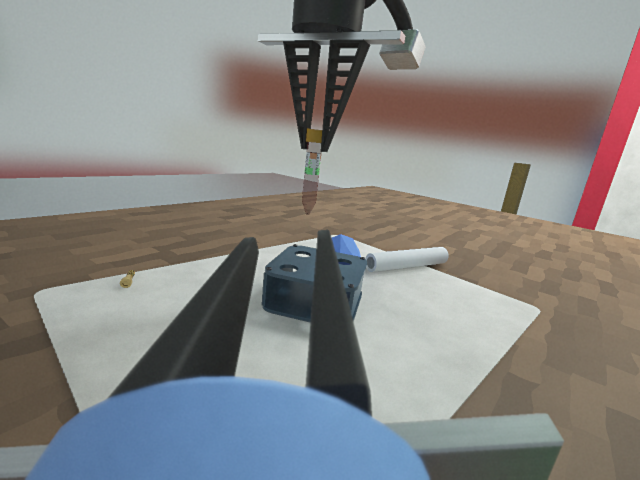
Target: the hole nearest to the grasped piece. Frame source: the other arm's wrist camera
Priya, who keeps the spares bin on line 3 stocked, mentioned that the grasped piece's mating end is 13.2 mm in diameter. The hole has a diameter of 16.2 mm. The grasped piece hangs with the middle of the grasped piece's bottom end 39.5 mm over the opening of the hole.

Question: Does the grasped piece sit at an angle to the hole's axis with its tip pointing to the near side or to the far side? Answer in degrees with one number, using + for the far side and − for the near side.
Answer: 0.0
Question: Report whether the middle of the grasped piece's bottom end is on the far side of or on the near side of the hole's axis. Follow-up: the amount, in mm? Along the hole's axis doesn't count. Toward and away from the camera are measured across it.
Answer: Can't tell exactly from this view: somewhere between 8.0 mm to the near side and 5.0 mm to the far side. I'd look again from closer, or from another side.
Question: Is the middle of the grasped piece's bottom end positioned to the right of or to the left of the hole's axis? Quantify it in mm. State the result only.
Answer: 0.7 mm right
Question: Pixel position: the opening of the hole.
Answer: (302, 253)
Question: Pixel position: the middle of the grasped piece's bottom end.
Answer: (307, 214)
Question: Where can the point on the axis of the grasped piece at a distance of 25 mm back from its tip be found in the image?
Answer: (310, 187)
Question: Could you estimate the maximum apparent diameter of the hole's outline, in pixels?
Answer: 17
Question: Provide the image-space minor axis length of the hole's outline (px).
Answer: 6
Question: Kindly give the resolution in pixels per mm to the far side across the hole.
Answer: 0.4
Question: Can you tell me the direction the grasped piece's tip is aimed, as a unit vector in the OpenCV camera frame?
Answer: [-0.11, 0.95, 0.29]
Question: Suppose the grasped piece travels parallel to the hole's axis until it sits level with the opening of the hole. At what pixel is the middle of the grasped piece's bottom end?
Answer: (303, 254)
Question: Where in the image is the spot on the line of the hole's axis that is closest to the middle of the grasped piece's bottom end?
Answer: (306, 214)
